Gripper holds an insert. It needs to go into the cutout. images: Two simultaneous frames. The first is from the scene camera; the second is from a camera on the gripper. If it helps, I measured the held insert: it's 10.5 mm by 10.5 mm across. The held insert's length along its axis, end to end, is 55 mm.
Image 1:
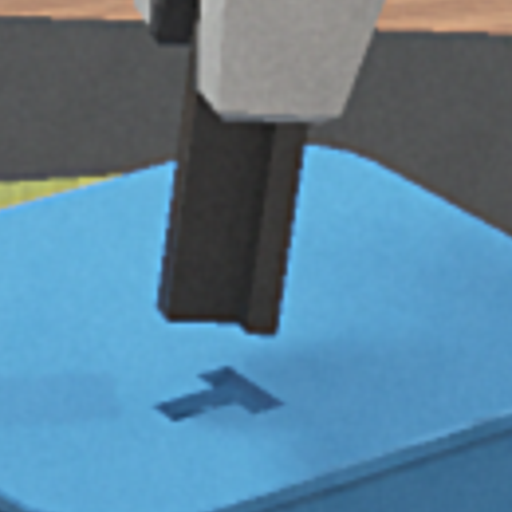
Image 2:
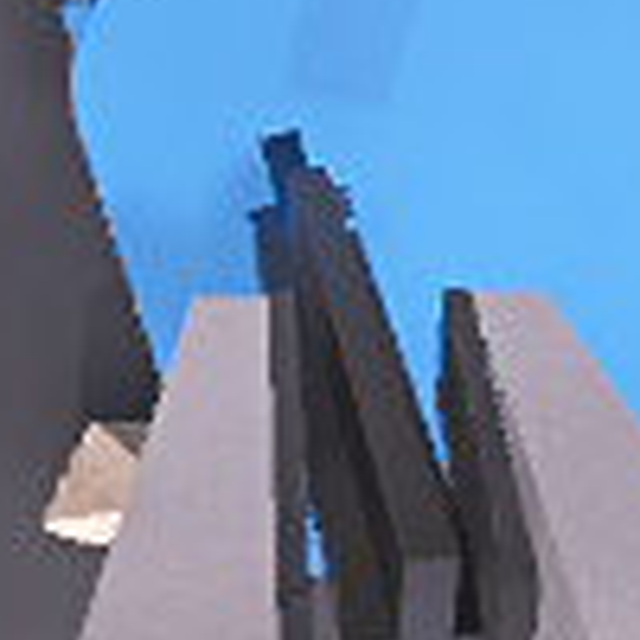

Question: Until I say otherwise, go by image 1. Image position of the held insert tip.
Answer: [211, 318]
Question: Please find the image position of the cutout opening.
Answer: [209, 399]
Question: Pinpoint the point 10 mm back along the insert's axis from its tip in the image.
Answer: [224, 221]
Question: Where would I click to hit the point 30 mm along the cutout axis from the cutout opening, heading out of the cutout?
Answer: [197, 118]
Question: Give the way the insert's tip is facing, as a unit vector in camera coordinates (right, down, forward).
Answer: [-0.11, 0.93, 0.36]
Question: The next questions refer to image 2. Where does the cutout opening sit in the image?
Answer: [291, 182]
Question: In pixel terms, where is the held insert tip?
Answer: [305, 214]
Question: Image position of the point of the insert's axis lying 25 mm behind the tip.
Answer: [350, 360]
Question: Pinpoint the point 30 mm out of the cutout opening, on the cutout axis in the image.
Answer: [312, 284]
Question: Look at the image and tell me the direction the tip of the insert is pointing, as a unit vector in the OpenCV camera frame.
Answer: [-0.16, -0.52, 0.84]
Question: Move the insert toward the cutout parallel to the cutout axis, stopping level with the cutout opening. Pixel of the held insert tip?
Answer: [300, 189]
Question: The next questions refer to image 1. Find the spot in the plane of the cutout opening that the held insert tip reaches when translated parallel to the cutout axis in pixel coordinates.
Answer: [214, 394]
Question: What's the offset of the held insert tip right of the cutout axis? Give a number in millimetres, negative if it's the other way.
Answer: +0.5
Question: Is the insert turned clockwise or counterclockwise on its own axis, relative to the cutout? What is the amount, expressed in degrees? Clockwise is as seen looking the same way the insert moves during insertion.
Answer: 14.6 degrees clockwise
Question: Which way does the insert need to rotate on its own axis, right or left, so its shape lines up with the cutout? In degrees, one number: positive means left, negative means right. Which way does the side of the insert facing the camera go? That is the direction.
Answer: -14.6
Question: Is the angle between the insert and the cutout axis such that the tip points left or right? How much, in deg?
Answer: 10.1 degrees left
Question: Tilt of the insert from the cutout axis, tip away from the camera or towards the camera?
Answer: towards
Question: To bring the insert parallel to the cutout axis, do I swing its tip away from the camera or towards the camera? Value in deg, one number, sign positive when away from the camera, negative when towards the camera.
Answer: +7.9
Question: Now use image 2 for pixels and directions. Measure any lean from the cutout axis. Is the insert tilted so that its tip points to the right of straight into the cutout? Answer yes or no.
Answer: no
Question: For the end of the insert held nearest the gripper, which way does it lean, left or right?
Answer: right
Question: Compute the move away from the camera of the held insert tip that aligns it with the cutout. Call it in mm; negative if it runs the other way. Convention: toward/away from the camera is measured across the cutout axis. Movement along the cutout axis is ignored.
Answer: -0.9
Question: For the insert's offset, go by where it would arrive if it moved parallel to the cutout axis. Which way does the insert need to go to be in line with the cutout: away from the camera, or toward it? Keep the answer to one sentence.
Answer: It needs to go toward the camera.
